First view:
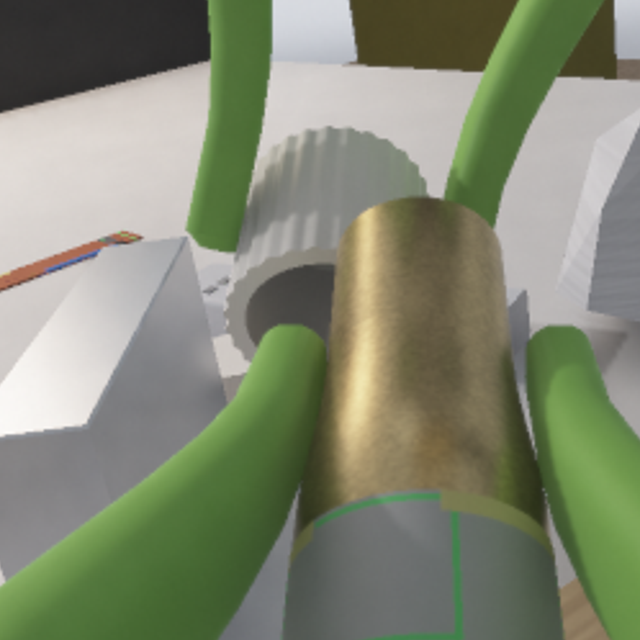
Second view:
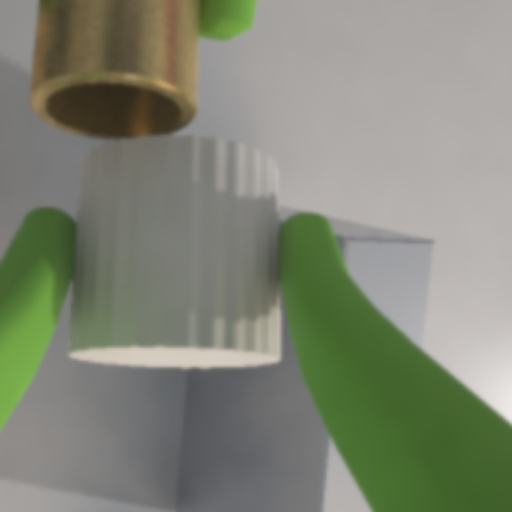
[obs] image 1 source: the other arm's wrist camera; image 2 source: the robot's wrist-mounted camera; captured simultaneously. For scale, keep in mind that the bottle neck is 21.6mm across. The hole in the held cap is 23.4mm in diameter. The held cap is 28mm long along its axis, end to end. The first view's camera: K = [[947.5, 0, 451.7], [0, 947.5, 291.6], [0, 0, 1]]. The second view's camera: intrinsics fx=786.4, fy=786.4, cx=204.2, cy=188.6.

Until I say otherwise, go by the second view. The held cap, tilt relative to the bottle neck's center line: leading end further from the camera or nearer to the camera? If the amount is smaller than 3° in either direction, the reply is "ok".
ok

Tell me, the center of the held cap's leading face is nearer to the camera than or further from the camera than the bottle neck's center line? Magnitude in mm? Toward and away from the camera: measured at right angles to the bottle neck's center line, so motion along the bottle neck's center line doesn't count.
17 mm further

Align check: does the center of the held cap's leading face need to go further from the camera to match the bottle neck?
no
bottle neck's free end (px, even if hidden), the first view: [419, 259]
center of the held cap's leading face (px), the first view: [329, 324]
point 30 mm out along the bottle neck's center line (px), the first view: [418, 127]
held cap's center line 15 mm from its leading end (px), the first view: [335, 253]
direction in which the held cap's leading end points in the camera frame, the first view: [0.03, 0.70, -0.72]
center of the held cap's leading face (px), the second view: [179, 170]
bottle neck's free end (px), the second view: [113, 111]
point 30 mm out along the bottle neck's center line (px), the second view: [100, 347]
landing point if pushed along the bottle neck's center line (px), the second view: [180, 158]
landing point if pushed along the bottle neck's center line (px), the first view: [328, 334]

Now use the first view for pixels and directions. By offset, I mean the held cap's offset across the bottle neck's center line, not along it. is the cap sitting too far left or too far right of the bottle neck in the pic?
too far left

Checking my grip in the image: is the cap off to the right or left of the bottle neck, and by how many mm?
Left, 12 mm
